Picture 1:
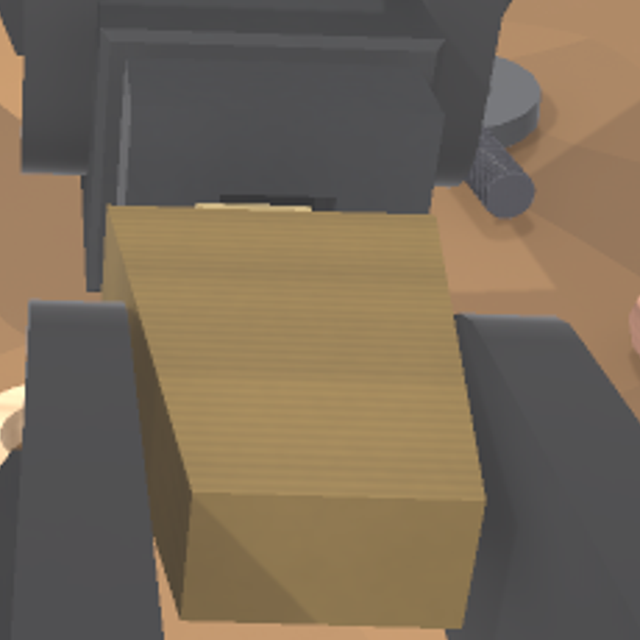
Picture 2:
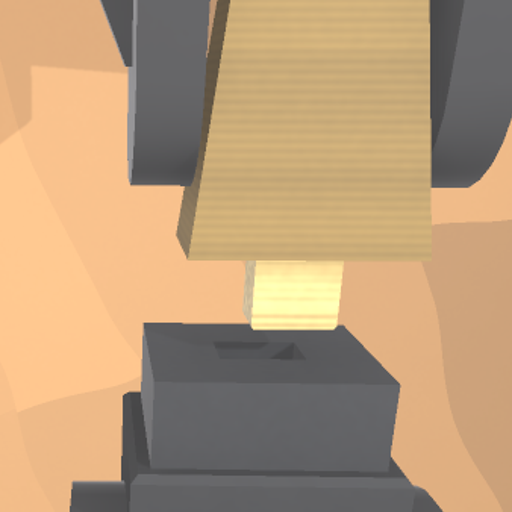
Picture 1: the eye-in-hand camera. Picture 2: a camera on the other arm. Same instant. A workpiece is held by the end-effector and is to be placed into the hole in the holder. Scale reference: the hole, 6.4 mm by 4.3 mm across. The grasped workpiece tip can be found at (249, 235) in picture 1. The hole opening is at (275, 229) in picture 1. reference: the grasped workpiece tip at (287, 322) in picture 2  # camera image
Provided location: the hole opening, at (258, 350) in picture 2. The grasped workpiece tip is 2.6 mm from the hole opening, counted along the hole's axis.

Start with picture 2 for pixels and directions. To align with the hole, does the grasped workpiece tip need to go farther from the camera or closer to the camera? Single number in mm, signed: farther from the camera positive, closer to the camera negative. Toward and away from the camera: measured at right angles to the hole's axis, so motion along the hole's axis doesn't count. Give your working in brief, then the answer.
Picture 2: tip at (287, 322), hole at (258, 350)
Picture 1: tip at (249, 235), hole at (275, 229)
Let g be the gap along the axis, d the offset away from picture 2's camera, and s the offset to the right in picture 2
s ≈ 2.0 mm
In picture 2 it looks 2.3 mm out along the axis: 0.95 g + 0.3 d = 2.3
In picture 1 it looks 0.0 mm out along the axis: 0.51 g + 0.74 d - 0.44 s = 0.0
Solving: g = 2.6 mm, d = -0.6 mm
=> 0.6
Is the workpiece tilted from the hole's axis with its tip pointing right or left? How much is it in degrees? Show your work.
Tip at (287, 322)
20 mm back along its center line: (313, 33)
If it were straight, that would be at (314, 33)
The difference has a component of 1.0 px left
At about 15.49 px/mm, that's 1.0 / 15.49 = 0.1 mm
Its tail end leans asin(0.1 / 20) = 0° that way
=> 0°
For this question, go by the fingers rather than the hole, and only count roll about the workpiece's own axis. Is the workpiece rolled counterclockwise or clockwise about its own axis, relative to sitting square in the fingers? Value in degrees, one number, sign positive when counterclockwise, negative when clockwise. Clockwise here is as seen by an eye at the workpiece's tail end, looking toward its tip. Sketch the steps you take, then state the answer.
Across its tip, its midline runs from (246, 321) to (329, 322)
Square in the fingers, that would run from (246, 321) to (329, 322)
So it's rolled about 0°
=> 0
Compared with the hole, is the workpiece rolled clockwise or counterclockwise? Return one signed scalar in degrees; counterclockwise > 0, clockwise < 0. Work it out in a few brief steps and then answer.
Across its tip, its midline runs from (246, 321) to (329, 322)
Matched to the hole, that would run from (246, 321) to (329, 322)
So it's rolled about 0°
=> 0
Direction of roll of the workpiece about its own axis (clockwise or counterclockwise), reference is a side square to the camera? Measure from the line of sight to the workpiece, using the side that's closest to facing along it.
counterclockwise
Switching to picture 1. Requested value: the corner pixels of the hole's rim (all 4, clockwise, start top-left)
(220, 194), (336, 197), (328, 264), (214, 260)
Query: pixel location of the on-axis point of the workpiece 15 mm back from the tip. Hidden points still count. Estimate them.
(289, 398)
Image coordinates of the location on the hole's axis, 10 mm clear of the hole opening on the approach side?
(301, 327)
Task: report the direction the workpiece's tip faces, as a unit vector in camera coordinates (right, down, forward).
[0.01, -0.41, 0.91]
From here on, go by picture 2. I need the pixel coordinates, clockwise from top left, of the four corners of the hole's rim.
(212, 341), (294, 342), (306, 359), (219, 358)
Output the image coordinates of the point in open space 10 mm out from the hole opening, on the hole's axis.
(268, 219)
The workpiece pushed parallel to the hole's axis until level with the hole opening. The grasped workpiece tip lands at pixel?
(284, 354)
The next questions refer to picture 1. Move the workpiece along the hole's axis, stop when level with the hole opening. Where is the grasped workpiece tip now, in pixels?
(243, 212)
